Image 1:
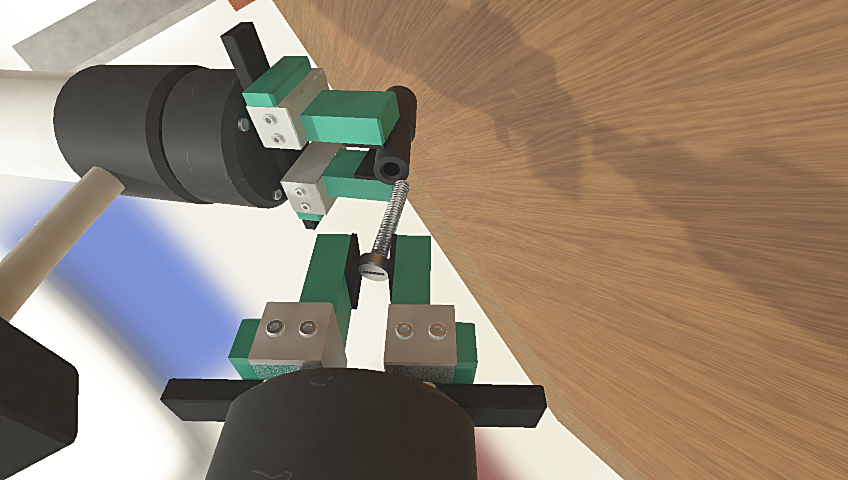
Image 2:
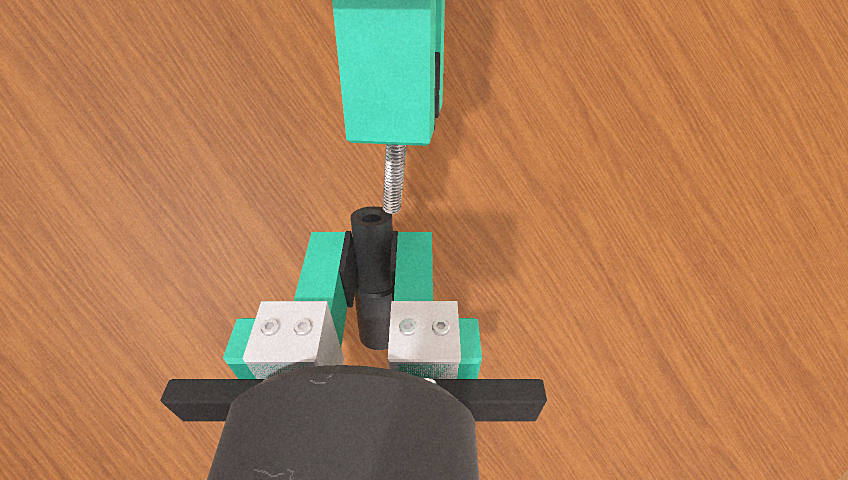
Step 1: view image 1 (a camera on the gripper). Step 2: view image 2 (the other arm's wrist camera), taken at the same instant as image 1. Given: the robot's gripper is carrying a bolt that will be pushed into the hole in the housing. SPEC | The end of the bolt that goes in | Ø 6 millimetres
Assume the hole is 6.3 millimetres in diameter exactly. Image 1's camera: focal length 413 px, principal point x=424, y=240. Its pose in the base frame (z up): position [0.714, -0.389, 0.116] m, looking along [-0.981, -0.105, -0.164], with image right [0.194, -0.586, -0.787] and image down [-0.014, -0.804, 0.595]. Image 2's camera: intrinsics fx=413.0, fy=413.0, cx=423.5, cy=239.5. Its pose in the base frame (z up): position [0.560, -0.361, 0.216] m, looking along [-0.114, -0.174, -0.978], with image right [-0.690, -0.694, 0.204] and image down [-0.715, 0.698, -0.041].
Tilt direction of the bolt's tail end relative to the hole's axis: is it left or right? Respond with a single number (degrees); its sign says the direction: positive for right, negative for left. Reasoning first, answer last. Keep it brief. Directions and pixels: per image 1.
Tip at x=402, y=184
30 mm back along its center line: x=381, y=248
If it were straight, that would be at x=398, y=242
The difference has a component of 16.3 px left
At about 3.02 px/mm, that's 16.3 / 3.02 = 5.4 mm
Its tail end leans asin(5.4 / 30) = 10° that way, so its tip points right
=> -10
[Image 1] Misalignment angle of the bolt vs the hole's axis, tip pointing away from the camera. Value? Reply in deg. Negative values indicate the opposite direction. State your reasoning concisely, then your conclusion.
If it were straight, the bolt would be seen about 39° from end-on
It's seen about 49° from end-on
Its tail end leans 49 - 39 = 10° farther from the camera, so its tip points closer to the camera
=> -10
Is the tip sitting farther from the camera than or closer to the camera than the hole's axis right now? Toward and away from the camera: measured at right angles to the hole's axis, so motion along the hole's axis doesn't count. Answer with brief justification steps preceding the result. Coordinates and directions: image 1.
Image 1: tip at x=402, y=184, hole at x=391, y=171
Image 2: tip at x=391, y=208, hole at x=371, y=215
Let g be the gap along the axis, d the offset away from image 1's camera, and s the offset to the right in image 1
s ≈ 4.8 mm
In image 1 it looks 4.5 mm out along the axis: 0.6 g + 0.8 d - 0.02 s = 4.5
In image 2 it looks 1.9 mm out along the axis: 0.88 g - 0.18 d + 0.44 s = 1.9
Solving: g = 0.8 mm, d = 5.1 mm
=> Farther
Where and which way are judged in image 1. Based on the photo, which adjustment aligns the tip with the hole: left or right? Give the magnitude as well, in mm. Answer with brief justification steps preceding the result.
Tip at x=402, y=184, hole at x=391, y=171
Gap along the axis ≈ 0.8 mm
Pushed straight in, it lands at x=402, y=183
Its miss has a component of 12.8 px right
Scale that way ≈ 2.68 px/mm
Offset = 12.8 / 2.68 = 4.8 mm
=> Left, 4.8 mm
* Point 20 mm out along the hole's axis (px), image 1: x=387, y=207
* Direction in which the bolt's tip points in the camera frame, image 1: [0.21, -0.79, 0.57]
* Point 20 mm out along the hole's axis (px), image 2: x=366, y=155
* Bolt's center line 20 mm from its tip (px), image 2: x=395, y=155
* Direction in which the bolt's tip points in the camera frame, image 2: [-0.11, 0.71, 0.70]
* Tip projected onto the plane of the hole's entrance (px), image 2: x=391, y=210
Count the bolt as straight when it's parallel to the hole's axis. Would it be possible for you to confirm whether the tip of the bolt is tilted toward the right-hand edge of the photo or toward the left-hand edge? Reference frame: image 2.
It is tilted toward the left-hand edge.
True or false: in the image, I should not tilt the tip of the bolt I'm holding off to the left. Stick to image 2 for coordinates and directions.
True
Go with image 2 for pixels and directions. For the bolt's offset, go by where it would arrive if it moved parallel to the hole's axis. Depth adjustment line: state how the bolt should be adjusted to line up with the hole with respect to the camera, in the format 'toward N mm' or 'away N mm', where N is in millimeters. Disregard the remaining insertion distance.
toward 2.7 mm
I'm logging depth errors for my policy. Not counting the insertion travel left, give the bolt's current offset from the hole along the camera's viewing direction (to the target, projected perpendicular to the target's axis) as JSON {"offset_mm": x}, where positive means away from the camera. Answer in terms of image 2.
{"offset_mm": 2.7}
